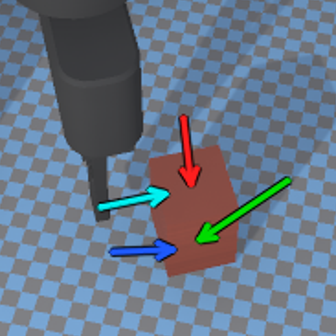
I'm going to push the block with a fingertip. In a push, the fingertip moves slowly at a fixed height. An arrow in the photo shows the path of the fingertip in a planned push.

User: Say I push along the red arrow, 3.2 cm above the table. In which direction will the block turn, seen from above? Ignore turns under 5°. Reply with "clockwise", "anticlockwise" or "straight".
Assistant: straight
